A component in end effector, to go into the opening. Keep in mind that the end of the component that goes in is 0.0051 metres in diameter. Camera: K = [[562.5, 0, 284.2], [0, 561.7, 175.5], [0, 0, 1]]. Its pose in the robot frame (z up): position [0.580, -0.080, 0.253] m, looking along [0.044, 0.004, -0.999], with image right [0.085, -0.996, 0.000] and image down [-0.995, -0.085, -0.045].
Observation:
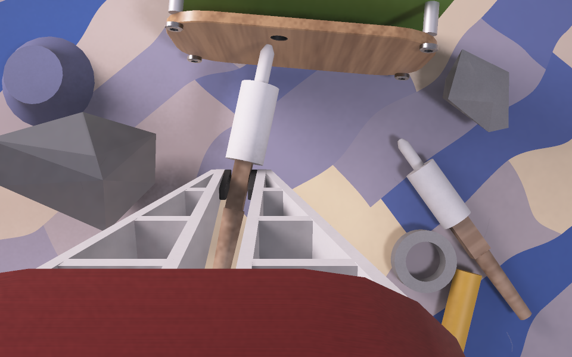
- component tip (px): (269, 45)
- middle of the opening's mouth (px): (279, 38)
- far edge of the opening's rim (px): (278, 40)
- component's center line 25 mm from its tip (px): (254, 112)
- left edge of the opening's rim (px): (271, 37)
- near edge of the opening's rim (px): (279, 35)
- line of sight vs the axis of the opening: 74°
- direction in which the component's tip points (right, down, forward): [0.20, -0.98, 0.04]
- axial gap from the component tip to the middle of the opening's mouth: 3 mm
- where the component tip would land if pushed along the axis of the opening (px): (269, 37)

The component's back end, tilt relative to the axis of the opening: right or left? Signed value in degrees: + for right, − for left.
-7

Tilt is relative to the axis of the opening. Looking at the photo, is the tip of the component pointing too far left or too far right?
It's pointing too far right.

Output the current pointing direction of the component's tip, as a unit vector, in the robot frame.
[0.99, -0.12, 0.00]

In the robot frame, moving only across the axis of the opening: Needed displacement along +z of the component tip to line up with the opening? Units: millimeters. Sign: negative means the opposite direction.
0

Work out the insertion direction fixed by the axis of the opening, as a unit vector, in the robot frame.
[1.00, 0.00, 0.00]

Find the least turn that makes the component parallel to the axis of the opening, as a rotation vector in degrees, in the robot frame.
[0, 0, 7]
